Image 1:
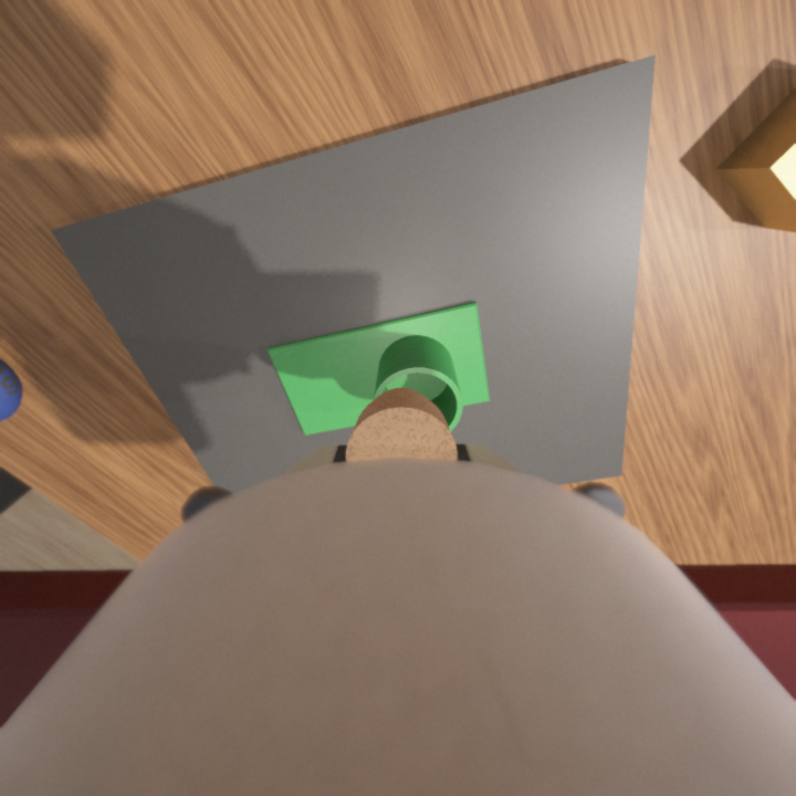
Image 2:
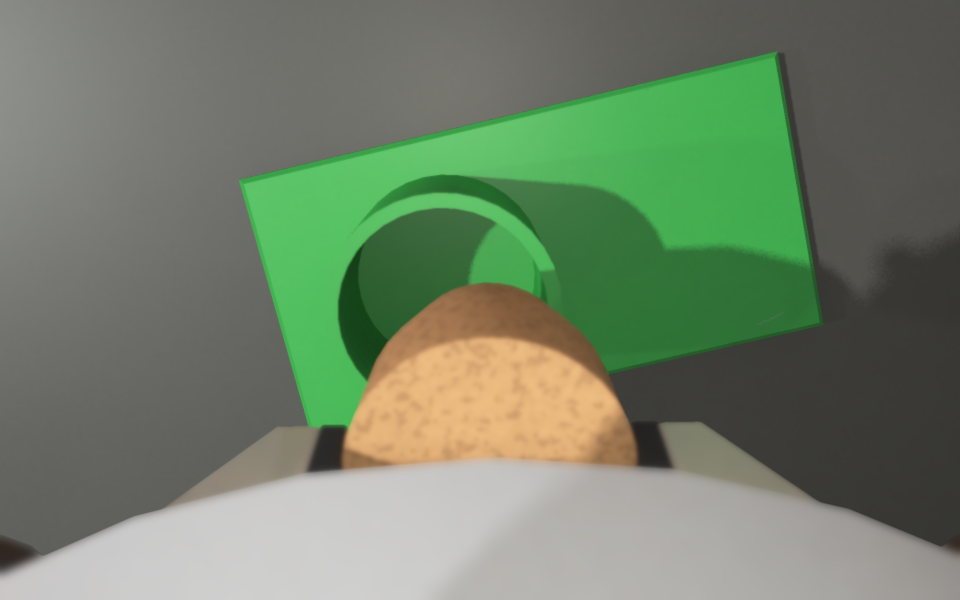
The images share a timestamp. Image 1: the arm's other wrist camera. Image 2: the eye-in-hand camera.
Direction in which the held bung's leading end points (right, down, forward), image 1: [0.00, -0.36, 0.93]
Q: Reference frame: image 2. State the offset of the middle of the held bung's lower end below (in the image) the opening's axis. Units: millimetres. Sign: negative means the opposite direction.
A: +3
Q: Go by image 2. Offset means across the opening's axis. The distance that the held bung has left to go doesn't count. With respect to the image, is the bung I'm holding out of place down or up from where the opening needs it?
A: down
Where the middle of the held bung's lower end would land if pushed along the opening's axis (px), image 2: (486, 338)
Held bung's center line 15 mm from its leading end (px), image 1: (401, 442)
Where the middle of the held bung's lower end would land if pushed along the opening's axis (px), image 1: (401, 399)
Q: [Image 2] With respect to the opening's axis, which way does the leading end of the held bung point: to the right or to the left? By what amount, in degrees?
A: 1 degree right
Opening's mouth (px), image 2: (443, 312)
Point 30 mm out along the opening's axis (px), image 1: (420, 474)
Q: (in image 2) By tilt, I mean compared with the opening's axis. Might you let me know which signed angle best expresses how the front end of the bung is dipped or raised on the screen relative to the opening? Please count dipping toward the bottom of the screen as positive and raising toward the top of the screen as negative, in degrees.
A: -9°
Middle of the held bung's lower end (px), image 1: (401, 417)
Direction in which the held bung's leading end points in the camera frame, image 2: [0.00, -0.36, 0.93]
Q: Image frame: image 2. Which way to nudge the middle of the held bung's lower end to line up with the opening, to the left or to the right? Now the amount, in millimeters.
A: 5 mm left
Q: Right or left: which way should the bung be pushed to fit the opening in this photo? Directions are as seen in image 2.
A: It should be pushed to the left.
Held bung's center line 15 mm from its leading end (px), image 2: (489, 428)
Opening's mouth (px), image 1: (417, 408)
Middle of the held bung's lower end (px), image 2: (488, 361)
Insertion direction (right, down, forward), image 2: [-0.02, -0.20, 0.98]
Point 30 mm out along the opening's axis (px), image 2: (435, 387)
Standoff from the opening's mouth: 10 mm
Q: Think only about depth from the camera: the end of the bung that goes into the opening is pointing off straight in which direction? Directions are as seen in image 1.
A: Away from the camera
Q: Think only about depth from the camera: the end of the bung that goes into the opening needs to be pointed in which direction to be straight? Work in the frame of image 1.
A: Toward the camera
